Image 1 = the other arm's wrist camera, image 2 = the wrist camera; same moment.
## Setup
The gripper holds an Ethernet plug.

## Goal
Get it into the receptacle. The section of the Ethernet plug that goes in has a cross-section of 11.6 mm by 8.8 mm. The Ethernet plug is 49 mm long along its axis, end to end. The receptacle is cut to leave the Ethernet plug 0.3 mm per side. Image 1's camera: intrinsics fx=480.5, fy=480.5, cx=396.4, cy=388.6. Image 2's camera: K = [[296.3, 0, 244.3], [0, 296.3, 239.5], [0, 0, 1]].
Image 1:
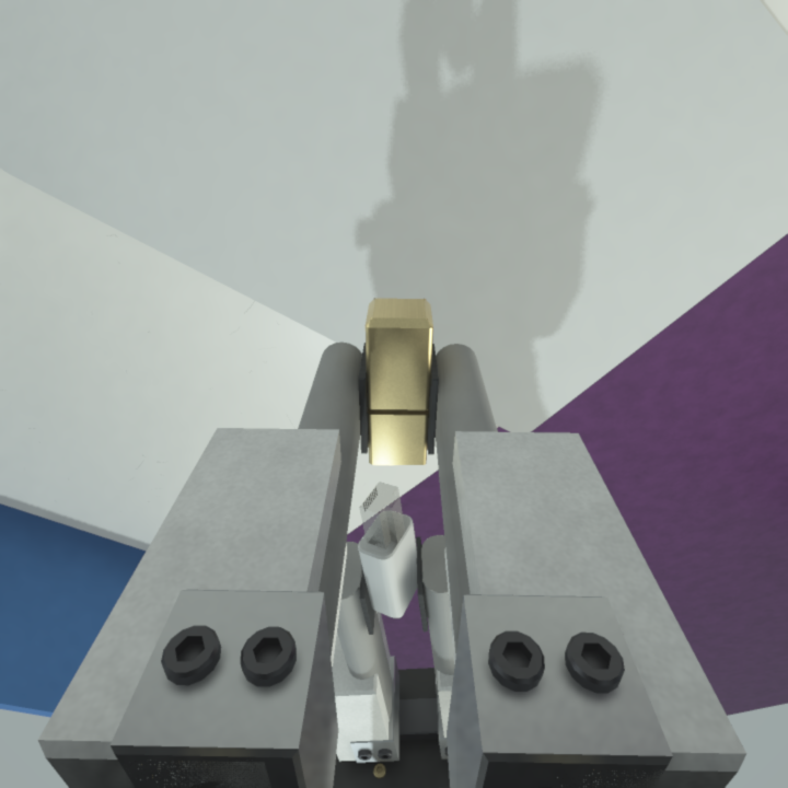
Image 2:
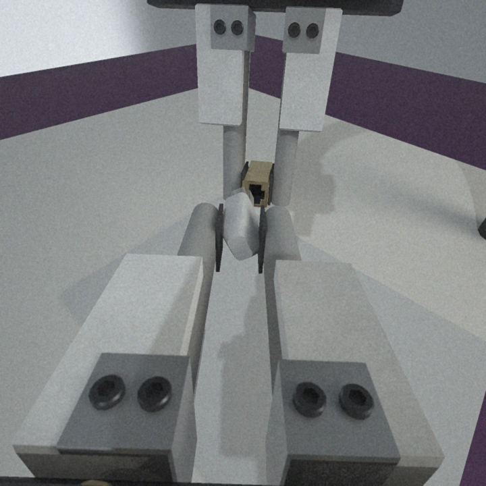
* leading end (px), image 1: (379, 496)
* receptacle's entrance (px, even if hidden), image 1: (397, 446)
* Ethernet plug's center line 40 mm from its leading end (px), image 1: (395, 584)
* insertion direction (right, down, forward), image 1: [0.01, -0.86, -0.51]
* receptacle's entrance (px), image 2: (254, 194)
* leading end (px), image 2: (242, 197)
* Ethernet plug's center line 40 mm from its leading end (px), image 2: (240, 236)
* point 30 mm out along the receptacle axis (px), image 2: (248, 217)
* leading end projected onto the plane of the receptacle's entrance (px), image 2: (246, 187)
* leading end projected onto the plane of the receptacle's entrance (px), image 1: (378, 454)

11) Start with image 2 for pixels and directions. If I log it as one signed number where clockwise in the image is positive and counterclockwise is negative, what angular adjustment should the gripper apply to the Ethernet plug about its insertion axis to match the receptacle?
27°

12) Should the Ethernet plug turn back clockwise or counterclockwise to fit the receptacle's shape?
clockwise

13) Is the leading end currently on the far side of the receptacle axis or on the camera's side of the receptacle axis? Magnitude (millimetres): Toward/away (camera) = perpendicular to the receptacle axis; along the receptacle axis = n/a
camera's side, 2.4 mm

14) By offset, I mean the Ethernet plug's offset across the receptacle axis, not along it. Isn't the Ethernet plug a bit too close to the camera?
Yes

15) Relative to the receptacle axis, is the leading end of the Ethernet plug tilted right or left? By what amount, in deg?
left, 7 degrees

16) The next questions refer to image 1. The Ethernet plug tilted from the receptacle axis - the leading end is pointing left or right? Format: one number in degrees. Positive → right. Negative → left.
-7

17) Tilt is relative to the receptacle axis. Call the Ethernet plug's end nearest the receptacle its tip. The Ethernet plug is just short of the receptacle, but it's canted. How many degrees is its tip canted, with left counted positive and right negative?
+7°

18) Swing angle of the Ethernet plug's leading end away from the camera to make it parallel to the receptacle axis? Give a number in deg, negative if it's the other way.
0
